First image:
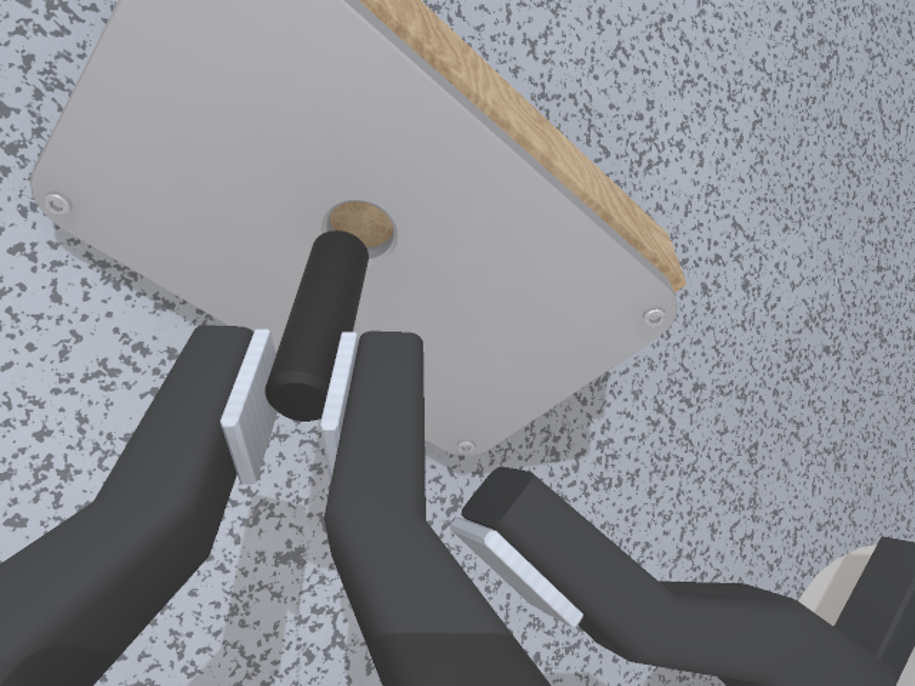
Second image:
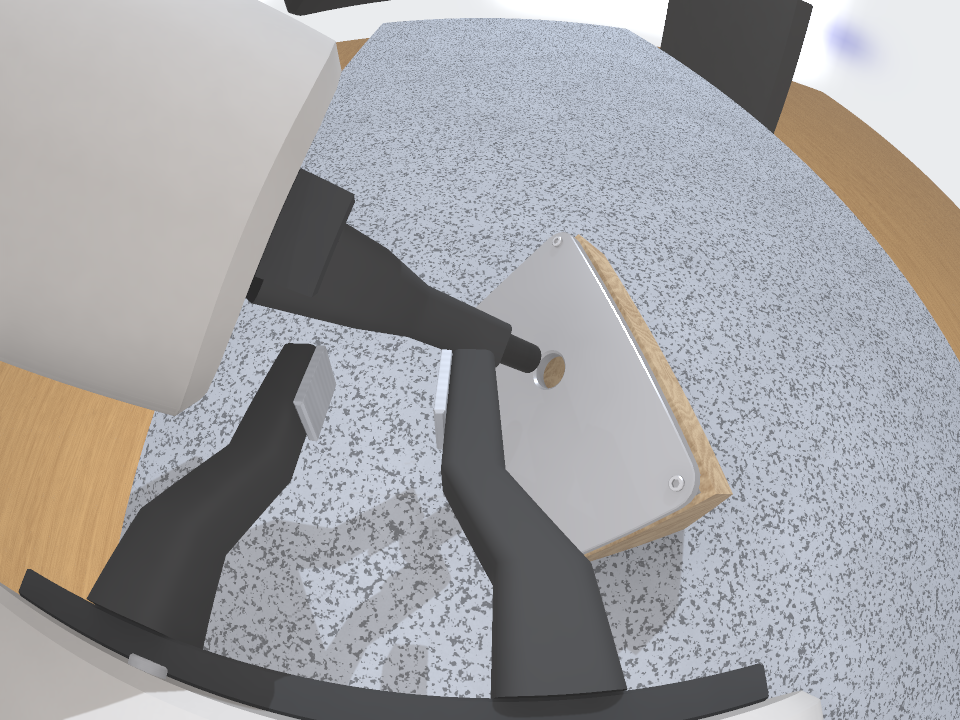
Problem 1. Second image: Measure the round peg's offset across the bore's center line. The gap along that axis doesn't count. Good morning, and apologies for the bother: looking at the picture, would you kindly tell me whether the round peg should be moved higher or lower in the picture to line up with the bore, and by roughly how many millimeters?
Lower, by 1.0 mm
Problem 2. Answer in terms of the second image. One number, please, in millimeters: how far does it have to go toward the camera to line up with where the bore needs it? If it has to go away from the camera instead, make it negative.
+2.0 mm
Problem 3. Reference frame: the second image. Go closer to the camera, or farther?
Closer.
